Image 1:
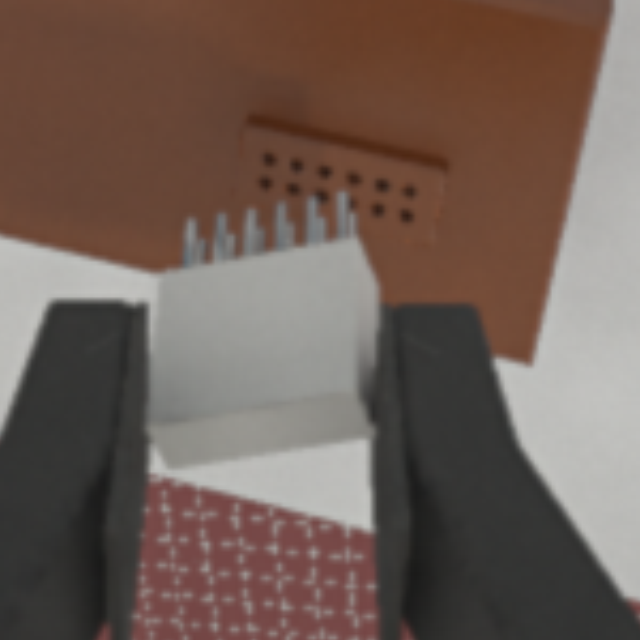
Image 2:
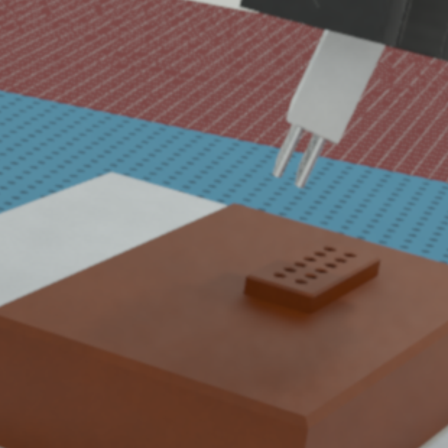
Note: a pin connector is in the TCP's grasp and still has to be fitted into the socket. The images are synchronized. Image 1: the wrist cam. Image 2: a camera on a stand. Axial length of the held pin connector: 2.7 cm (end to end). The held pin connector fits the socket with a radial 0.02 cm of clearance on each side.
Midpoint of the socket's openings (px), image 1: x=336, y=188
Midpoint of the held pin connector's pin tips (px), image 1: x=271, y=220
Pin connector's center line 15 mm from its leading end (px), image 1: x=265, y=332
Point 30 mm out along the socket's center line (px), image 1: x=277, y=351
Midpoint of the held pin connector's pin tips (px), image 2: x=290, y=171
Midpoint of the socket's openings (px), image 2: x=315, y=264
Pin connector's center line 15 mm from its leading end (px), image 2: x=334, y=78
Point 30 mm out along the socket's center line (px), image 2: x=347, y=70
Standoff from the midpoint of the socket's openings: 14.5 mm
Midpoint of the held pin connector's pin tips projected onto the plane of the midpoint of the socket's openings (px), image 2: x=275, y=264
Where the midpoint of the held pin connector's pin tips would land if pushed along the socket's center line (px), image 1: x=300, y=149

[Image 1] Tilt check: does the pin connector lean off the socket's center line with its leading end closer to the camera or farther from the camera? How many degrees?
10° closer

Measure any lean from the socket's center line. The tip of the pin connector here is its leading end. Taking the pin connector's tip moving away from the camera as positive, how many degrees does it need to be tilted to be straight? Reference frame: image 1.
10°

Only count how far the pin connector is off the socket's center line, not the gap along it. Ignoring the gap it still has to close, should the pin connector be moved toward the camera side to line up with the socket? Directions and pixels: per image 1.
No

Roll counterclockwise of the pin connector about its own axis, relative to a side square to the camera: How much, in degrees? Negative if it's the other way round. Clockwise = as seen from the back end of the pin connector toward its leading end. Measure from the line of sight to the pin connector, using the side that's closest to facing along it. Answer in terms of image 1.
19

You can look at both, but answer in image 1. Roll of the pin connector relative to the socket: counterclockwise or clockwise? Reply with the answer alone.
Counterclockwise

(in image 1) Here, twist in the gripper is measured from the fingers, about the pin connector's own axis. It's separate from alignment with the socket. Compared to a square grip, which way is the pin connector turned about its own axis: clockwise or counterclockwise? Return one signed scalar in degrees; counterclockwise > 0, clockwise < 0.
18

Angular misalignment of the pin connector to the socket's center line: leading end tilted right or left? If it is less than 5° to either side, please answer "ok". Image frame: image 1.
Left

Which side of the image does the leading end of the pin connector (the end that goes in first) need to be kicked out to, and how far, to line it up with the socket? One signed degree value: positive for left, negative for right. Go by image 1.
-15°

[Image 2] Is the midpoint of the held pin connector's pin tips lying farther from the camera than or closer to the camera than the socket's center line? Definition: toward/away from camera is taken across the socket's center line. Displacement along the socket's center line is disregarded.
Closer

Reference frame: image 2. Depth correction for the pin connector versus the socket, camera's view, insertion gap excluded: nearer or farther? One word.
farther
